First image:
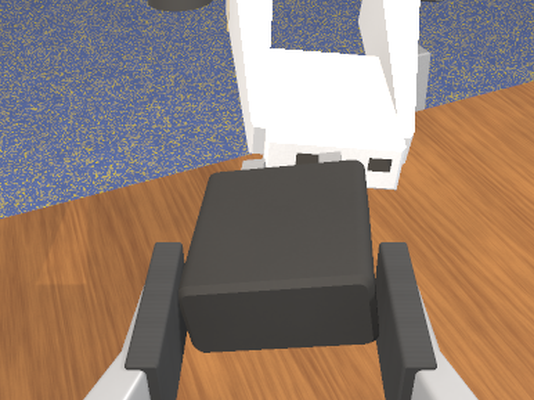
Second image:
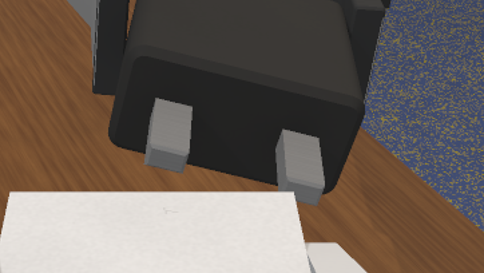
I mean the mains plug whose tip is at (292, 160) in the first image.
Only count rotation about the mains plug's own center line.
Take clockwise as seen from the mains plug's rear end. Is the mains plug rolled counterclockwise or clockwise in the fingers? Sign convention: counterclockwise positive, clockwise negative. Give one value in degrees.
9

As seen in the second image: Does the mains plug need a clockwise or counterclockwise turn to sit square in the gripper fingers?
counterclockwise

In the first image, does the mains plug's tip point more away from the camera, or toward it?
away

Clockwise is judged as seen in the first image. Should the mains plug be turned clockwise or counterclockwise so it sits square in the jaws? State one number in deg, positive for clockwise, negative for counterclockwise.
9
